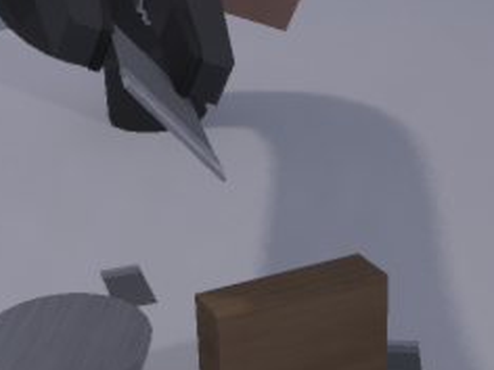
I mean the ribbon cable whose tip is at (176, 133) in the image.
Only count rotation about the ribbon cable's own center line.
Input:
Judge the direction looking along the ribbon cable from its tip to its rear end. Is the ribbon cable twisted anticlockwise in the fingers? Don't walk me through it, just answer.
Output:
no
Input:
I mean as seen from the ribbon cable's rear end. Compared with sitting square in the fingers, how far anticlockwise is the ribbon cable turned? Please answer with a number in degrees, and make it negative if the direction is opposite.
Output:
+27
